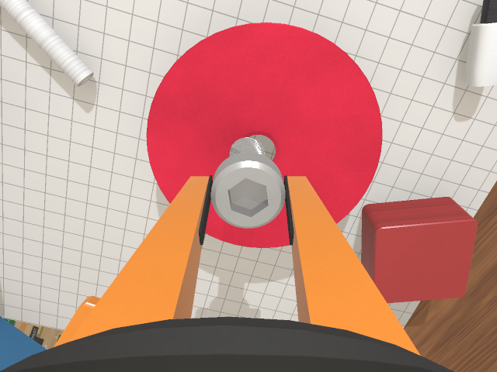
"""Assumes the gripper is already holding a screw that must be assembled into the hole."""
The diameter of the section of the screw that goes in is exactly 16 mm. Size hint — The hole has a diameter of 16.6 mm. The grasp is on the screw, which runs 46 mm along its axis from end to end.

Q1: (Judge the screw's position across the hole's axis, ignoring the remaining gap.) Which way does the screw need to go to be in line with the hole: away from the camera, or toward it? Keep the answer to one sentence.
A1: It needs to go away from the camera.
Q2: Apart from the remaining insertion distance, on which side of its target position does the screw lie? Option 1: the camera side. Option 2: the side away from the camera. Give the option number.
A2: 1
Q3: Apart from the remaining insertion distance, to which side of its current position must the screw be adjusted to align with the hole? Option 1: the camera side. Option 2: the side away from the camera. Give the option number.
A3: 2
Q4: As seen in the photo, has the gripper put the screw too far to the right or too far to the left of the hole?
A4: It has put it too far to the left.
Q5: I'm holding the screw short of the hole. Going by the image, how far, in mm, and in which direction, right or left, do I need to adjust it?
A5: 5.0 mm, right
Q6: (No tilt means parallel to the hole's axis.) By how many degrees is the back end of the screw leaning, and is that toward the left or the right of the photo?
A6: 2.0°, toward the right.
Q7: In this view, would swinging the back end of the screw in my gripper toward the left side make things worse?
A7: No
